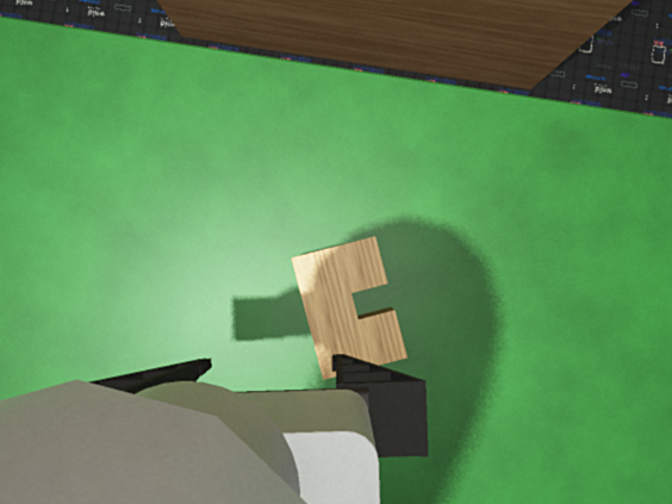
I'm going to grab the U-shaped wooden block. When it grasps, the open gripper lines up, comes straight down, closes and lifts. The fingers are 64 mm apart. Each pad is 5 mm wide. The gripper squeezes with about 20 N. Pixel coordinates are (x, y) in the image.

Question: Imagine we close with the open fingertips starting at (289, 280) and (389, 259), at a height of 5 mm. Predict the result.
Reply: It's held firmly, and lifts cleanly.
